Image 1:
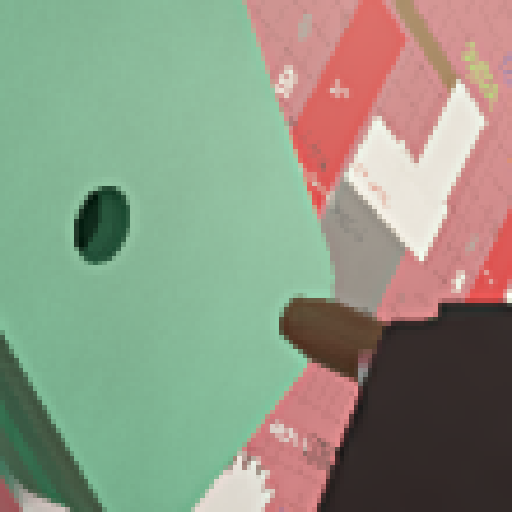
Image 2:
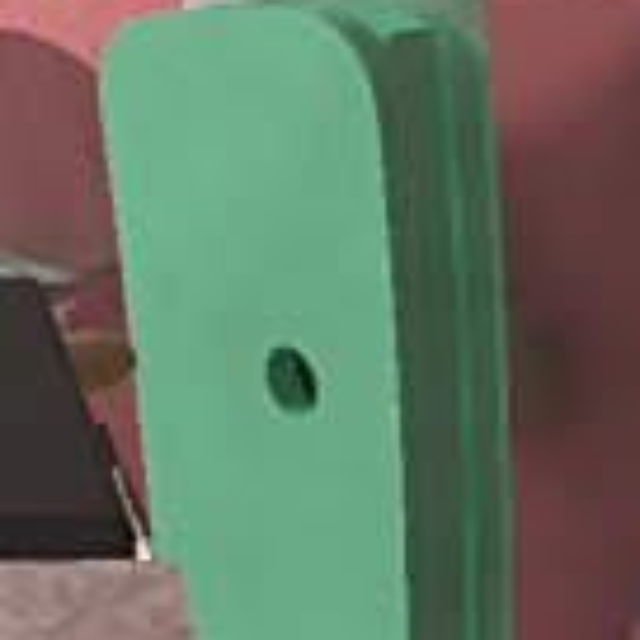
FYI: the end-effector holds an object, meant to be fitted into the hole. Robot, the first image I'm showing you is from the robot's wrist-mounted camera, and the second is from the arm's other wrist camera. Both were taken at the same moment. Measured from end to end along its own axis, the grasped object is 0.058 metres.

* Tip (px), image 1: (292, 316)
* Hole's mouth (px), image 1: (102, 225)
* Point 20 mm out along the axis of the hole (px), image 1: (219, 256)
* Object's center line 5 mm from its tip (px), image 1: (324, 331)
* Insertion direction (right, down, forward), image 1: [-0.87, -0.28, 0.42]
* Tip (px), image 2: (123, 358)
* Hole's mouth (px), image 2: (291, 382)
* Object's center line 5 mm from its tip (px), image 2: (92, 363)
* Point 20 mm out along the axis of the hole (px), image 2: (179, 423)
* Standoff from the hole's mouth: 26.2 mm
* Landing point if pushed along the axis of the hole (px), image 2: (275, 307)
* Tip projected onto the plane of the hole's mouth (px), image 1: (138, 272)
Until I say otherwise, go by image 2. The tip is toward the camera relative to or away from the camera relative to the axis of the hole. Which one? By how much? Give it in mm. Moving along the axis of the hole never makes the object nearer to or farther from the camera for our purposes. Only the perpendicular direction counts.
2.0 mm toward
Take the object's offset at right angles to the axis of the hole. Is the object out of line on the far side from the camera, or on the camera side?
On the camera side, 2.0 mm.
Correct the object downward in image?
Yes
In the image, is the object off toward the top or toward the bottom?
Top
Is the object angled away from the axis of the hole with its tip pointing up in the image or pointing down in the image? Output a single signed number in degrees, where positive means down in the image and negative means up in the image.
6
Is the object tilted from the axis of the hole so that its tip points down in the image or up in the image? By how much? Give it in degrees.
6° down
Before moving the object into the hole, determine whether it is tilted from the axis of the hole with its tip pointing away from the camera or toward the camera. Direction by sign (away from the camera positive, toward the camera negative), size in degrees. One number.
6
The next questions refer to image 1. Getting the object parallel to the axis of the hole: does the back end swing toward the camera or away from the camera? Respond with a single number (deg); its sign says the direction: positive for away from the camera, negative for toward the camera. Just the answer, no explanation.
-4
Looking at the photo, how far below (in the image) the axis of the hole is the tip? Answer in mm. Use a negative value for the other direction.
4.7
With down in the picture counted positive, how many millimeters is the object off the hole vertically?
4.7 mm
